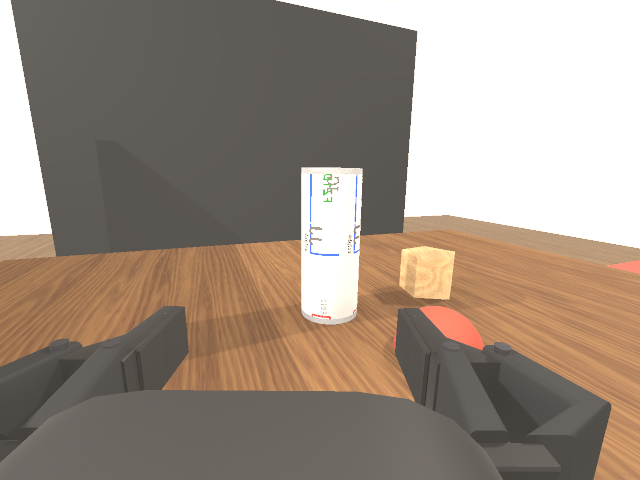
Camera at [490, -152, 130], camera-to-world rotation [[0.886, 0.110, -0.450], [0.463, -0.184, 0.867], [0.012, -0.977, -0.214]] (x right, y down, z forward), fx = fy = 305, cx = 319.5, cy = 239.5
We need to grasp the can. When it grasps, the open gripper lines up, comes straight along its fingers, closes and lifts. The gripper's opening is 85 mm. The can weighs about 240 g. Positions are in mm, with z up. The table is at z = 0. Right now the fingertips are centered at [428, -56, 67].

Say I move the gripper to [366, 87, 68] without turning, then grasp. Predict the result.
It's held firmly, and lifts cleanly.

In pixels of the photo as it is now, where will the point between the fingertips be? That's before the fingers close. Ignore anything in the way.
[320, 242]

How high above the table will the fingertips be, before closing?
68 mm

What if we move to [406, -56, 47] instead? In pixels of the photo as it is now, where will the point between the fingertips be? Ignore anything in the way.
[251, 359]

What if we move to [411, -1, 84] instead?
[318, 253]
